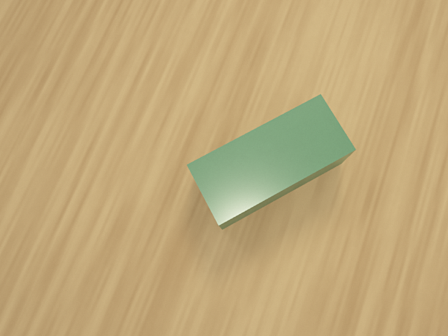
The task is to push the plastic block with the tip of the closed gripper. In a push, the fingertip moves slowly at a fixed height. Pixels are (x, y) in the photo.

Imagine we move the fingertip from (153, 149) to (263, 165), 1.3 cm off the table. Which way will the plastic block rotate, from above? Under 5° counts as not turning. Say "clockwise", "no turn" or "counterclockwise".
counterclockwise
